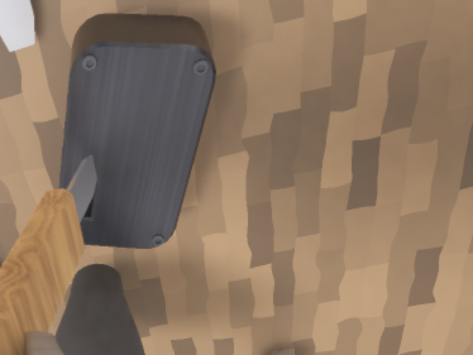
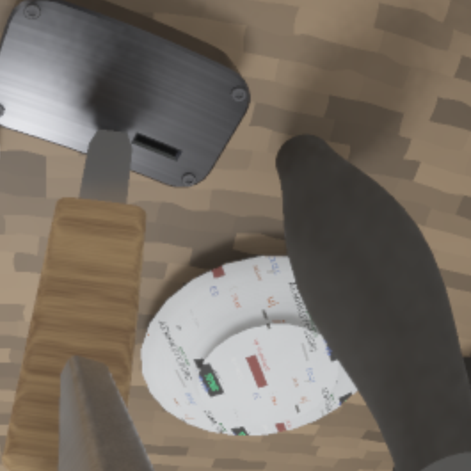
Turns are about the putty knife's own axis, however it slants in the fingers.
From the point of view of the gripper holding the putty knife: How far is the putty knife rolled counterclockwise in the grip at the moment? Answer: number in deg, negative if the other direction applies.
+18
